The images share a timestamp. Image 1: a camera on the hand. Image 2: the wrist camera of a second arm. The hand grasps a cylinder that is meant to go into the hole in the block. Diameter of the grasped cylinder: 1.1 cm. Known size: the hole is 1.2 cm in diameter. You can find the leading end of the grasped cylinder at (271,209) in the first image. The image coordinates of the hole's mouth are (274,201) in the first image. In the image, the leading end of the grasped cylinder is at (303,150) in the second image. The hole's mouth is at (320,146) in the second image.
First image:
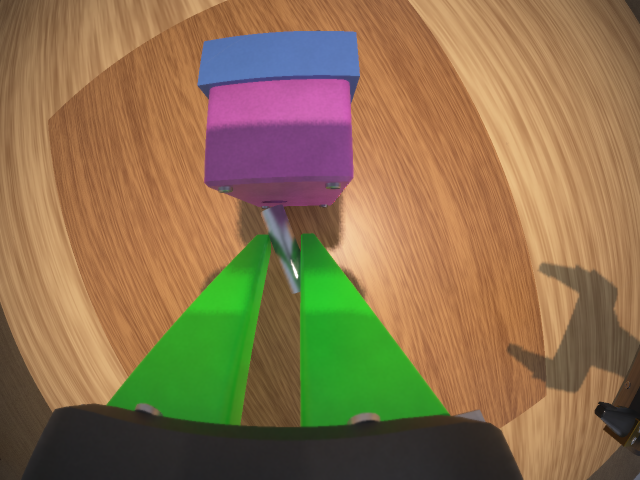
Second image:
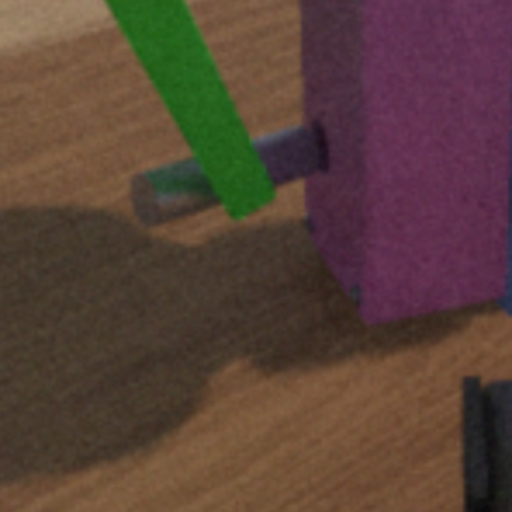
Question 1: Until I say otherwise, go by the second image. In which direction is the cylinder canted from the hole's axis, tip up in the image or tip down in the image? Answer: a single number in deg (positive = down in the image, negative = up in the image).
-6
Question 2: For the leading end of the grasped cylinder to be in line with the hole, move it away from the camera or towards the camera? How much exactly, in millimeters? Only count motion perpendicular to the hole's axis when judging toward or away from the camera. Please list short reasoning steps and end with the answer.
The second image: tip at (303,150), hole at (320,146)
The first image: tip at (271,209), hole at (274,201)
Let g be the gap along the axis, d the offset away from the second image's camera, and s the offset downward in the second image
s ≈ 0.2 mm
In the second image it looks 3.6 mm out along the axis: 0.96 g + 0.27 d = 3.6
In the first image it looks -1.4 mm across the axis (right is positive): -0.82 d + 0.57 s = -1.4
Solving: g = 3.2 mm, d = 1.8 mm
=> 1.8 mm towards
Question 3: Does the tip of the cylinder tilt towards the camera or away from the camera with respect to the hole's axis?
away
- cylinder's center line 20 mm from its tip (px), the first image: (287,249)
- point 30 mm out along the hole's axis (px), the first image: (276,267)
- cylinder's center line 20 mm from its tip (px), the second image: (226,175)
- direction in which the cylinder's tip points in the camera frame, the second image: [0.75, -0.20, 0.63]
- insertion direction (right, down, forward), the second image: [0.93, -0.14, 0.33]
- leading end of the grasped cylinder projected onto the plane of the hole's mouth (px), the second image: (318,148)
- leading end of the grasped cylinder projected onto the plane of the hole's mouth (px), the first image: (271,202)
